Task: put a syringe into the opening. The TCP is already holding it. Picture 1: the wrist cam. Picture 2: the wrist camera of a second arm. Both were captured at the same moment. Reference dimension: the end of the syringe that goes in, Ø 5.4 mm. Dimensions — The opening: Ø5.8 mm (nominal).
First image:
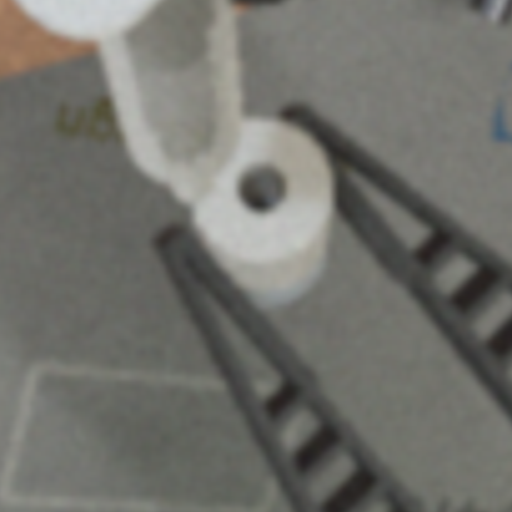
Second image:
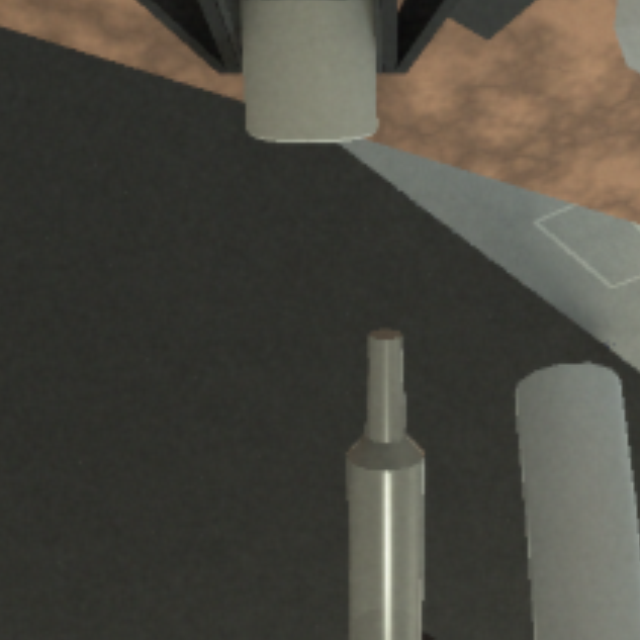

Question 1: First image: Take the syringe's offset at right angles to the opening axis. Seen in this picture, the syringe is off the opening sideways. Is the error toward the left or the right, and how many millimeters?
Toward the left, 6.1 mm
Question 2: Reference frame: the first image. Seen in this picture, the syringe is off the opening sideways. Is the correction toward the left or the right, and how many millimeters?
Toward the right, 6.1 mm
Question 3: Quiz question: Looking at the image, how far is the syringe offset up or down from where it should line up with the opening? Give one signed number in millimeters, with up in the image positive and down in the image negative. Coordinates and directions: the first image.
-6.3 mm
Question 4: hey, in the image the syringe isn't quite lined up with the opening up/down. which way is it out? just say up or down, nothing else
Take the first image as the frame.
down
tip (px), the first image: (194, 180)
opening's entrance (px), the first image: (261, 188)
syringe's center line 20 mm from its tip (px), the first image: (181, 115)
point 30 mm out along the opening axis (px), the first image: (255, 98)
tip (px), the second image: (385, 334)
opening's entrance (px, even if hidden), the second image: (311, 132)
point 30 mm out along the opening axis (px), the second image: (318, 368)
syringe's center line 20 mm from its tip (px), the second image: (385, 474)
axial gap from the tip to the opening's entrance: 25.2 mm
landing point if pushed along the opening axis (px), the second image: (385, 132)
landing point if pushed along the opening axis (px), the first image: (206, 246)
